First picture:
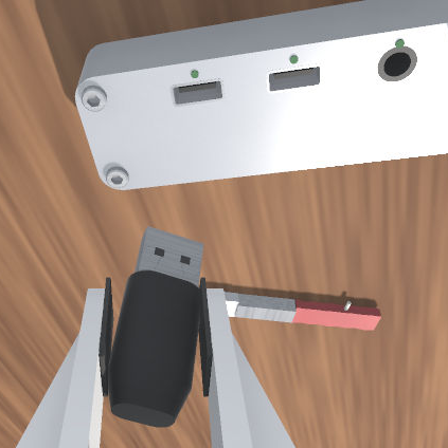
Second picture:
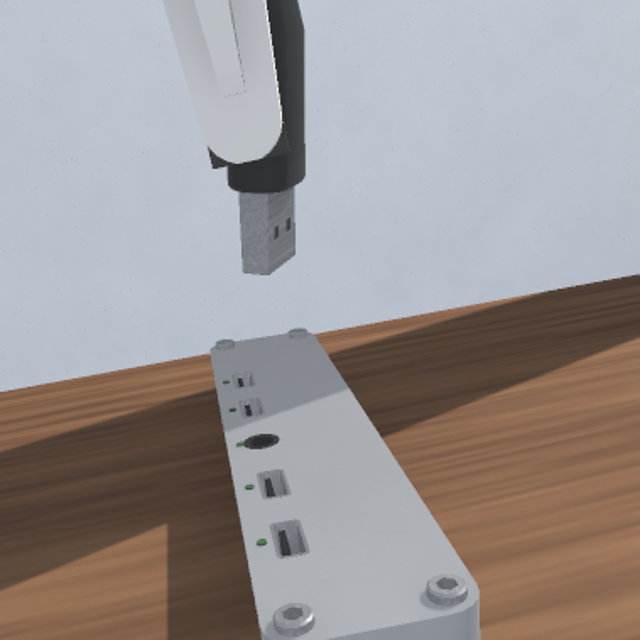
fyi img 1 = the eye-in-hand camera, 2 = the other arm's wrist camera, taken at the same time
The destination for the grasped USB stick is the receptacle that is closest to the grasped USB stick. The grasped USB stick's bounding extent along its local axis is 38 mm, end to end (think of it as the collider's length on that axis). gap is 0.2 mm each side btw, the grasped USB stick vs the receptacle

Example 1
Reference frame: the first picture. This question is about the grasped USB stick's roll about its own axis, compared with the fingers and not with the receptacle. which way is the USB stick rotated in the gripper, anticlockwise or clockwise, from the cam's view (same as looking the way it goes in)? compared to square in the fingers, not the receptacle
clockwise

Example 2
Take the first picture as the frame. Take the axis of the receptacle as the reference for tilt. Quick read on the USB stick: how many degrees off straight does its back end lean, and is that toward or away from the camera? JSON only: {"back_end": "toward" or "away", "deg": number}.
{"back_end": "away", "deg": 6}

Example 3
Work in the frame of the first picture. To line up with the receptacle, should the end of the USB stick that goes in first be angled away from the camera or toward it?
away

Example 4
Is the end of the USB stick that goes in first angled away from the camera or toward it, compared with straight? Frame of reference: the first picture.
toward

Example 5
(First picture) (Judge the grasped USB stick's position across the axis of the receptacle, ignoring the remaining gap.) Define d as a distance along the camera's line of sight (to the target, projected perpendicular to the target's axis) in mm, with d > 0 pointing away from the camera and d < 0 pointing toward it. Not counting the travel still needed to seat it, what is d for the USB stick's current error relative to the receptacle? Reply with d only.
4

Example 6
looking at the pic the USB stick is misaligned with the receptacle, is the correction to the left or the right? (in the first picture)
to the right

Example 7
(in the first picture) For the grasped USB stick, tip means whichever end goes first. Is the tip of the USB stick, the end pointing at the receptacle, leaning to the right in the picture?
Yes

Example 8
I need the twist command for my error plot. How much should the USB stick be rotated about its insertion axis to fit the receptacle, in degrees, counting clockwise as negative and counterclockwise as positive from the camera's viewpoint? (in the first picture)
28°

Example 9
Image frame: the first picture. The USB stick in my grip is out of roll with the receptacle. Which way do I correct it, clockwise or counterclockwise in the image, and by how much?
Counterclockwise, by 28°.
